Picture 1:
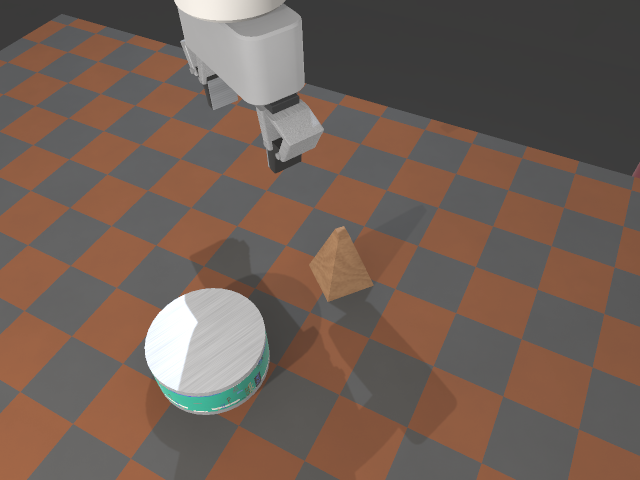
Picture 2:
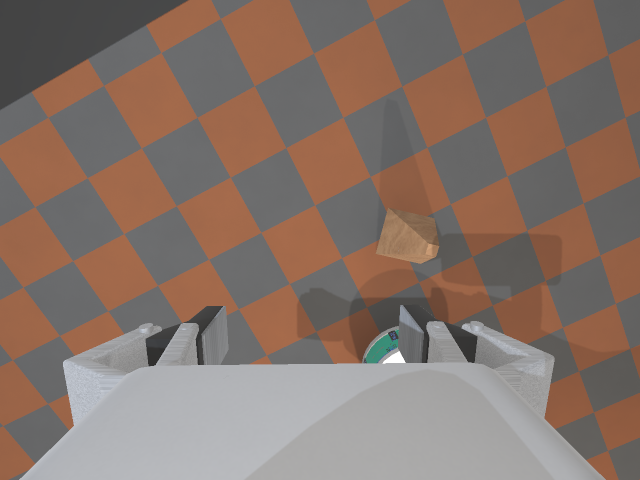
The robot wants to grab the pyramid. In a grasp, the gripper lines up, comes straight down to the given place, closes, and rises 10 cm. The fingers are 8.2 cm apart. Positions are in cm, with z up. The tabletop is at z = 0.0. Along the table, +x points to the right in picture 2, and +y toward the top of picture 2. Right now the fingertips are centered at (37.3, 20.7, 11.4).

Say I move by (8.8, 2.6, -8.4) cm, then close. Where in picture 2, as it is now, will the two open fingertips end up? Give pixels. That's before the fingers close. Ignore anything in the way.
(374, 241) and (479, 241)

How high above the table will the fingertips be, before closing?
3.0 cm

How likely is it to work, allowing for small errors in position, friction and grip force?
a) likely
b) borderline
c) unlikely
a

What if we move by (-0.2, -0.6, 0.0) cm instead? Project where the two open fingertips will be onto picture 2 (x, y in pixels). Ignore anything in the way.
(224, 339) and (394, 338)

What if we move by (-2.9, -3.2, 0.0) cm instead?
(171, 387) and (337, 385)

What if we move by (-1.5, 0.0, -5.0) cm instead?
(227, 290) and (353, 289)
